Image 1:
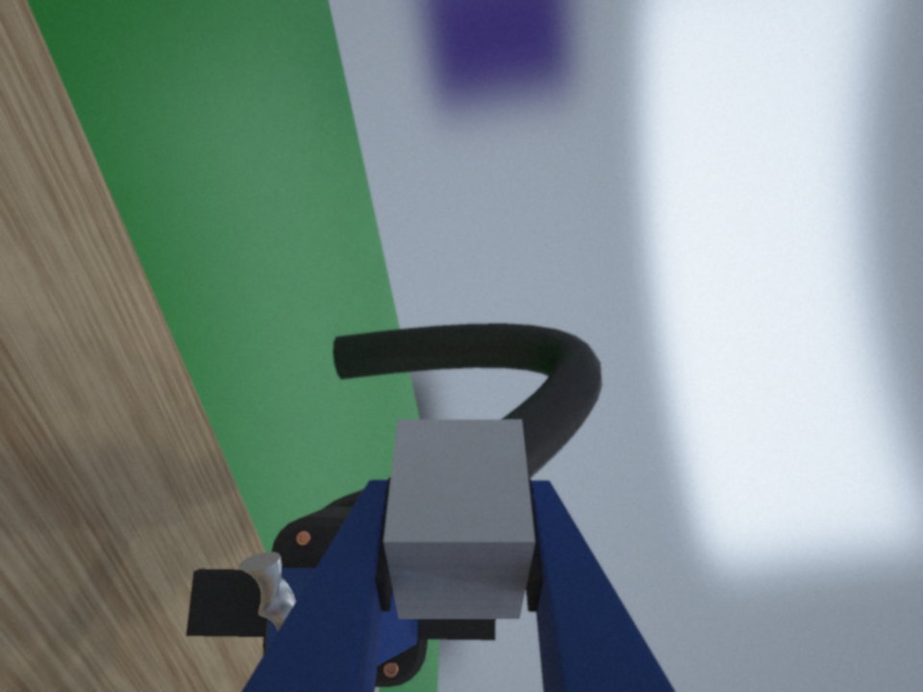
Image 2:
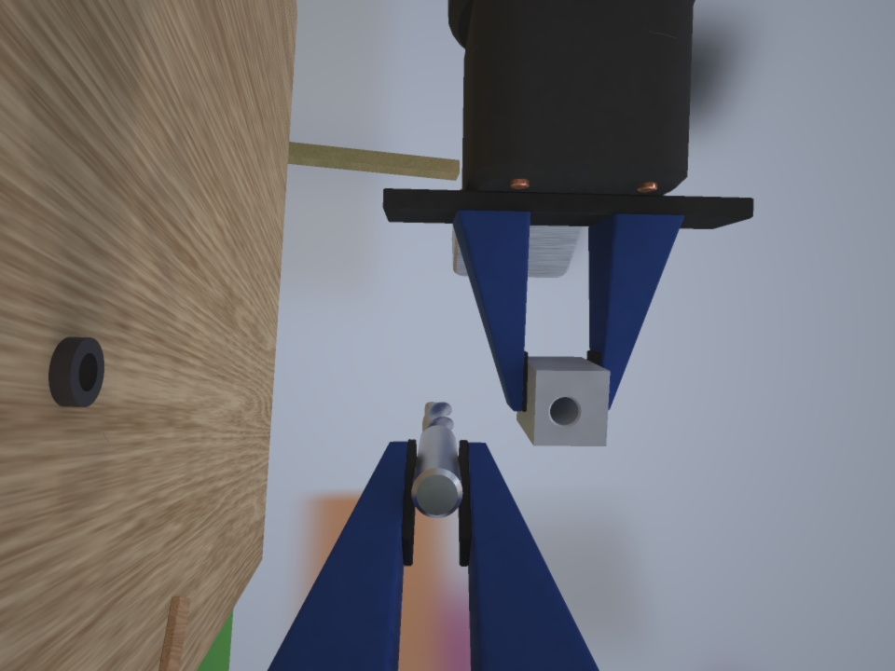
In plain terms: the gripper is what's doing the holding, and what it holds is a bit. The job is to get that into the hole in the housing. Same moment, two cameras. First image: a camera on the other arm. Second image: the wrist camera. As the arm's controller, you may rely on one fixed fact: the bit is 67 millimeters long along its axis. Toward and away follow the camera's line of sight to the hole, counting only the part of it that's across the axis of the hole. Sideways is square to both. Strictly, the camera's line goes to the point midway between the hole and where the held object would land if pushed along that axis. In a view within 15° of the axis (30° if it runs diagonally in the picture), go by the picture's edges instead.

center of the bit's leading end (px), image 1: [259, 561]
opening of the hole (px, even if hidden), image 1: [449, 553]
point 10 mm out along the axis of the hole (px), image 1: [449, 577]
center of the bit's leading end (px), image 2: [438, 408]
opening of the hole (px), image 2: [564, 411]
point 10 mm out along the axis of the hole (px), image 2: [575, 421]
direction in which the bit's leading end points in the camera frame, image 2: [-0.01, -0.04, 1.00]
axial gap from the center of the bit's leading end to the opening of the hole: 1 mm
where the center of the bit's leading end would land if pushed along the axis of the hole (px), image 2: [438, 407]
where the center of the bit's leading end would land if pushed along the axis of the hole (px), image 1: [258, 558]

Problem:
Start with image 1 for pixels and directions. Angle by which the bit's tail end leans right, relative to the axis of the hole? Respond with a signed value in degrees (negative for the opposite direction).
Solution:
-3

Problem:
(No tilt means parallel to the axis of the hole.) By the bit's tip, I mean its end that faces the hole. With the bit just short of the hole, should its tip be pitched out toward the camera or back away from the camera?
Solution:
Out toward the camera

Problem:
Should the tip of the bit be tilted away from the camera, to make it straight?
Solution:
No

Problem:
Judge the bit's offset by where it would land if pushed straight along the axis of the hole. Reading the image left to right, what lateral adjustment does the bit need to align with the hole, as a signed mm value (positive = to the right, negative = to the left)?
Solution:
+33 mm

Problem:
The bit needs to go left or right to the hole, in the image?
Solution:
Right
